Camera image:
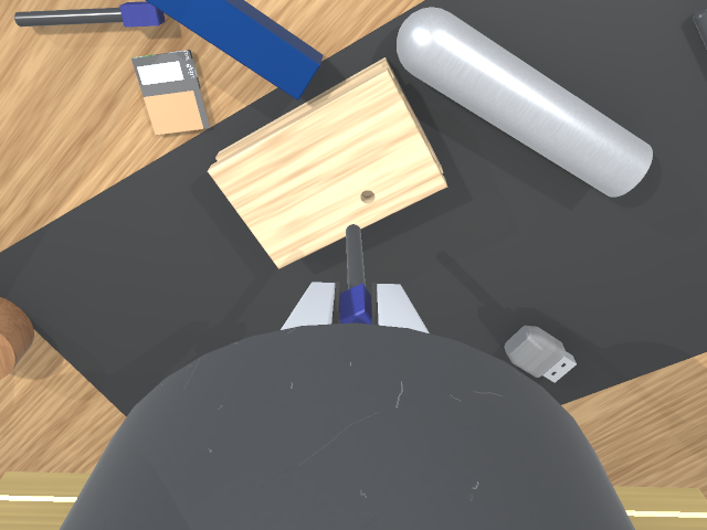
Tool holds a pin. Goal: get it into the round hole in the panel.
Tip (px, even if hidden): (353, 230)
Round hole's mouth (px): (367, 197)
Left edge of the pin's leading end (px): (347, 230)
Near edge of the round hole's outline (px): (367, 190)
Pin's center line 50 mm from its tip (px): (358, 313)
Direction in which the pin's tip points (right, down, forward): [-0.03, -0.52, 0.85]
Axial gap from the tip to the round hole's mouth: 37.6 mm
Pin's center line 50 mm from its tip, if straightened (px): (350, 313)
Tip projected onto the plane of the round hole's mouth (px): (354, 187)
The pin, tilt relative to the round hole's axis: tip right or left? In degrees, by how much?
Left, 2.5 degrees
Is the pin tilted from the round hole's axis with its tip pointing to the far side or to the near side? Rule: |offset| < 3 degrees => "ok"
ok
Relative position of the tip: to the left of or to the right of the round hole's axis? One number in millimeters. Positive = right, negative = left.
-5.4
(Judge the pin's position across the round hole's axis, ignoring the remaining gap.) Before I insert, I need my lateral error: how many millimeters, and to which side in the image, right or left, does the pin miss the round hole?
5.4 mm, left
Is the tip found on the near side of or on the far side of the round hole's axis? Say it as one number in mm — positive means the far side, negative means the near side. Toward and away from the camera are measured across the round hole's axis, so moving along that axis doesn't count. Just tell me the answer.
-4.3
